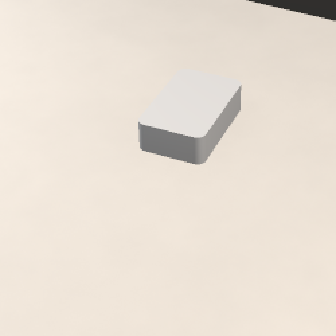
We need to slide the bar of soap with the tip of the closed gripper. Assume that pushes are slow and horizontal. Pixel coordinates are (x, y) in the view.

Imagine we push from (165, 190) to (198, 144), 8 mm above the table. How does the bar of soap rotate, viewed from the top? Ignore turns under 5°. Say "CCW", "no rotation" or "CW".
CCW
